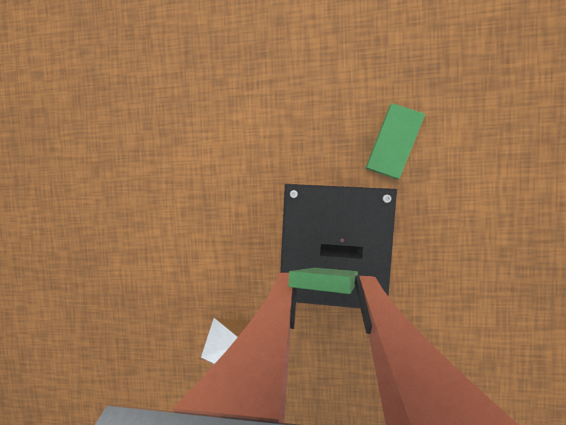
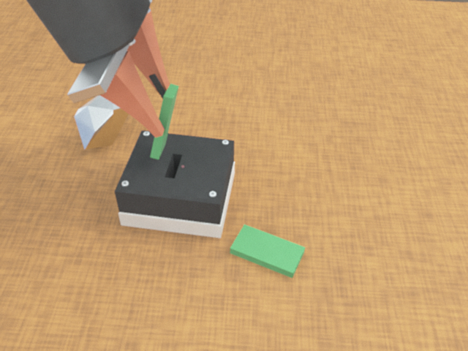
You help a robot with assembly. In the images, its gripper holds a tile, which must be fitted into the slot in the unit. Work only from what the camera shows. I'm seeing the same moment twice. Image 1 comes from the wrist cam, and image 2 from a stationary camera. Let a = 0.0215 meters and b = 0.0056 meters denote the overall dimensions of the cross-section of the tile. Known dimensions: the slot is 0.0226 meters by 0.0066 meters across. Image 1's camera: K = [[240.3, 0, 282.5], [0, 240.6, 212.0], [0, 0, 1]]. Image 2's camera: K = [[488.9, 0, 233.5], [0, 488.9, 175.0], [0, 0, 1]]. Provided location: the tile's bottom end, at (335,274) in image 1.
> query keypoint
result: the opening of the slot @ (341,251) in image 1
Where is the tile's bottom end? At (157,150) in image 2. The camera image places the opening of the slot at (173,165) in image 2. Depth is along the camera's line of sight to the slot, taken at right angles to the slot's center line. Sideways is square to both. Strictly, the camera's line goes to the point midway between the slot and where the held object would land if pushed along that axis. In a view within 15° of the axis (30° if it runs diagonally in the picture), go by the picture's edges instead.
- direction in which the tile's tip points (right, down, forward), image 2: [-0.27, 0.82, 0.50]
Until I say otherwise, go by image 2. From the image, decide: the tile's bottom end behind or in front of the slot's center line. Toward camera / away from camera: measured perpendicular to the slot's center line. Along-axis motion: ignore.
behind
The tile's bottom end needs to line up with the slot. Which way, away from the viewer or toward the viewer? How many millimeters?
6.6 mm toward
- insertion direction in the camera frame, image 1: [0.10, -0.06, 0.99]
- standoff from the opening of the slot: 8.4 mm
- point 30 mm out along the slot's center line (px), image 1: (351,266)
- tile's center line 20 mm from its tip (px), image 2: (164,123)
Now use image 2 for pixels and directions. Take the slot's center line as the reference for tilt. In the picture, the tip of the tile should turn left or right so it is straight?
right
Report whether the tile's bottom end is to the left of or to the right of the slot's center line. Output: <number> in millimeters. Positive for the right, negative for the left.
-9.0
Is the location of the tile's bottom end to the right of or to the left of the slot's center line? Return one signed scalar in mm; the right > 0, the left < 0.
-9.0
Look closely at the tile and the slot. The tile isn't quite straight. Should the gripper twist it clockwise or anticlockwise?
clockwise
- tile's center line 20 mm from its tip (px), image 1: (328,277)
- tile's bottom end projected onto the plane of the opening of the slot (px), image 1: (333,270)
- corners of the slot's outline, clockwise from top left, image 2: (172,153), (182,154), (174,178), (164,177)
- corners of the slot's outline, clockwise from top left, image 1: (320,243), (363,246), (362,258), (320,255)
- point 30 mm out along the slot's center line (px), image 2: (170,130)
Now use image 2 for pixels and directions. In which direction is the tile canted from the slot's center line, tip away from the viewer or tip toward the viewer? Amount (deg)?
11 degrees toward
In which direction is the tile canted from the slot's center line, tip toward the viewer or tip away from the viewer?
toward
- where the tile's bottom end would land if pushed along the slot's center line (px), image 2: (159,160)
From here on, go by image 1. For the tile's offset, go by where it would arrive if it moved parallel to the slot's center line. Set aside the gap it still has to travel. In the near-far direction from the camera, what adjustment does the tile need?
Move it nearer the camera.
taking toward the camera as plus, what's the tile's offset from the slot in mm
-7.6 mm
